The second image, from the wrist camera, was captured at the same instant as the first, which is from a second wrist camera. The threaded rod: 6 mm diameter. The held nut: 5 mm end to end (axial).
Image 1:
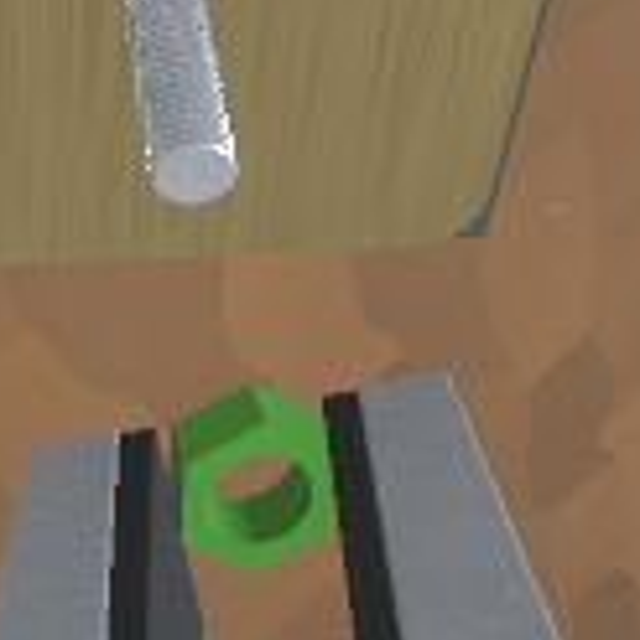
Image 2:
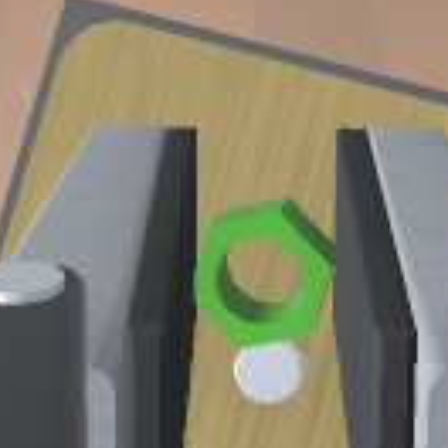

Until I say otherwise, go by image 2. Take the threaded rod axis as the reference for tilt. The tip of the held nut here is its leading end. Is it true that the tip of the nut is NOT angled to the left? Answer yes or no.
yes
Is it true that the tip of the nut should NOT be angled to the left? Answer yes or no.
no
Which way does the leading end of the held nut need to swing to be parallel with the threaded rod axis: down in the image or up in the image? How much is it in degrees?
down, 19°
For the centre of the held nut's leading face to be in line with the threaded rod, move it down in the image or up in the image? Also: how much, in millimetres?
down, 8.6 mm
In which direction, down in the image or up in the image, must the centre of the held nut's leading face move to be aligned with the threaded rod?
down
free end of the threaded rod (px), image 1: (194, 175)
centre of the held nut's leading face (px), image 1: (243, 454)
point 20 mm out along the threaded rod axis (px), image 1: (236, 411)
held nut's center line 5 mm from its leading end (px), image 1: (259, 498)
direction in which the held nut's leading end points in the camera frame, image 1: [-0.22, -0.44, 0.87]
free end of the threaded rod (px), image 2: (268, 369)
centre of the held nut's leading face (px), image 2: (270, 261)
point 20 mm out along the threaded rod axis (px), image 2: (260, 375)
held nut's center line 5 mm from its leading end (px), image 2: (259, 280)
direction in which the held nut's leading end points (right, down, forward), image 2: [0.18, -0.15, 0.97]
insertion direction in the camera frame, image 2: [0.06, 0.19, 0.98]
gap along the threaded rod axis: 17.0 mm
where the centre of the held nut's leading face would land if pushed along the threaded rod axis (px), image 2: (275, 270)
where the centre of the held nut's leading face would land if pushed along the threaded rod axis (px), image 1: (208, 260)
